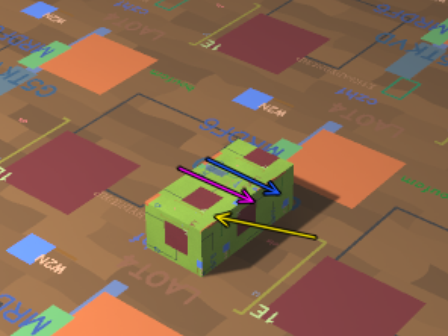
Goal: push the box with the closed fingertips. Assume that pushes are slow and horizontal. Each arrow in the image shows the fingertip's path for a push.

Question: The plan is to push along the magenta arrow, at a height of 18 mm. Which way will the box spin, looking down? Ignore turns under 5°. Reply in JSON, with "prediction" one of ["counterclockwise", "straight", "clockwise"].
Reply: {"prediction": "clockwise"}
